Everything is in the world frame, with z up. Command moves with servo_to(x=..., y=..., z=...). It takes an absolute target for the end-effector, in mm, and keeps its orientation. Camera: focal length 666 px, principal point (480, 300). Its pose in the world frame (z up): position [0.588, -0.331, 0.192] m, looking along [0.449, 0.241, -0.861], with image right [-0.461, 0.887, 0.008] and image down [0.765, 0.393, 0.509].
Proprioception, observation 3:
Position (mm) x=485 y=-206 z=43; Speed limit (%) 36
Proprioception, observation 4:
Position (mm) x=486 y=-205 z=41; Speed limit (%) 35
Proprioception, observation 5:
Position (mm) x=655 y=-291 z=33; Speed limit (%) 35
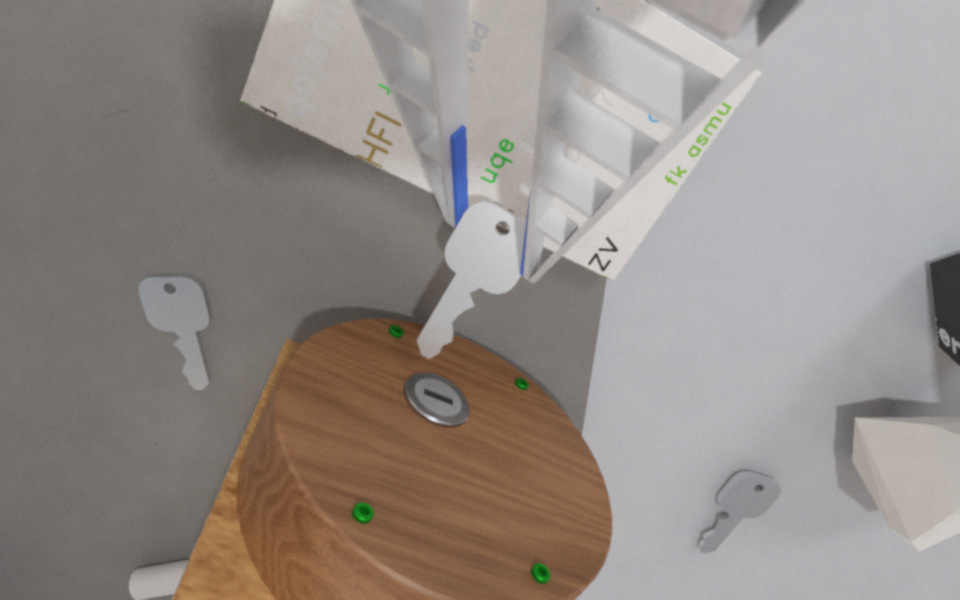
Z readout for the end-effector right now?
33 mm
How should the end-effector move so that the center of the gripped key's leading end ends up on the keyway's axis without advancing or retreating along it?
servo_to(x=655, y=-282, z=36)
